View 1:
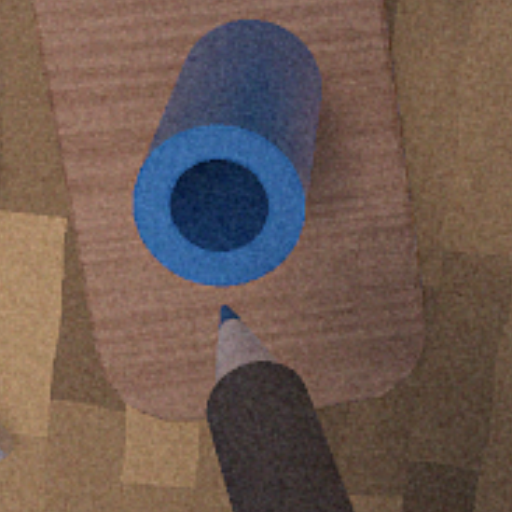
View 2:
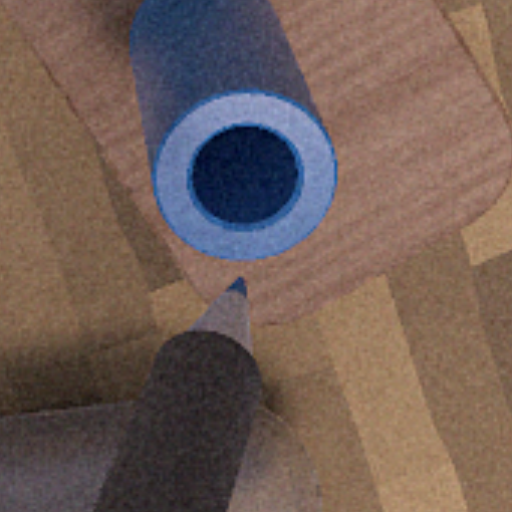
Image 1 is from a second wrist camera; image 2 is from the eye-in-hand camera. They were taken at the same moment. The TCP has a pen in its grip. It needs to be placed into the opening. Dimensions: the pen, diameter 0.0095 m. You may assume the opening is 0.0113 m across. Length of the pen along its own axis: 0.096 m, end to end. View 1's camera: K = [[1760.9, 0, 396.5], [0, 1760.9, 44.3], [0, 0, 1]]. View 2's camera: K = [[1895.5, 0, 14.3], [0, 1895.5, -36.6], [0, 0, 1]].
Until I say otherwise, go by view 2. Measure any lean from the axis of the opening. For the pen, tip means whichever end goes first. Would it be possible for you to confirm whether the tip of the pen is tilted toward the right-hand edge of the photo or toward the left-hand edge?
It is tilted toward the right-hand edge.
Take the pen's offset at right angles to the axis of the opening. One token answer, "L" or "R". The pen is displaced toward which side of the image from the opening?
L
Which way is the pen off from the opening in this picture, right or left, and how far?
Left, 3.2 mm
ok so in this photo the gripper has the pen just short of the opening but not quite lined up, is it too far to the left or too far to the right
too far to the left
